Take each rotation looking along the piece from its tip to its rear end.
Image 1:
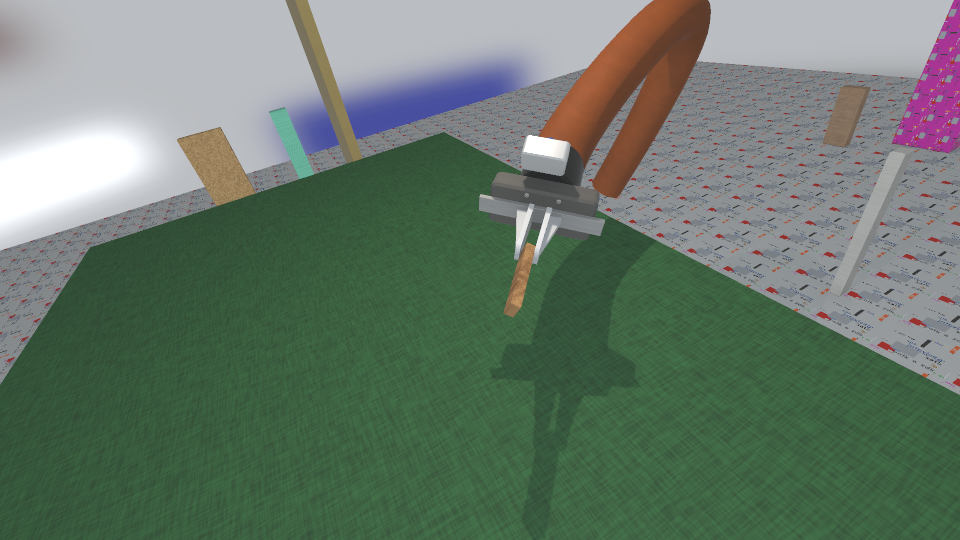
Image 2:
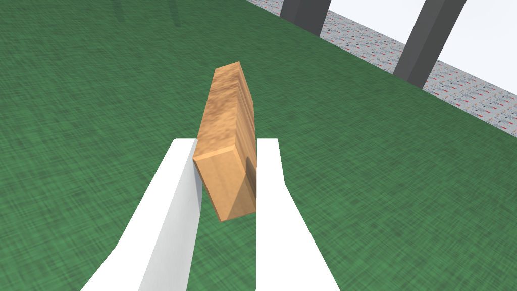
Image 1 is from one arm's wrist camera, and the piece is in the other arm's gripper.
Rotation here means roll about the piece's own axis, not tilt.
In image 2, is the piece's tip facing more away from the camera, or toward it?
away
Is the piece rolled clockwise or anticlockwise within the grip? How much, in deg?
18° clockwise
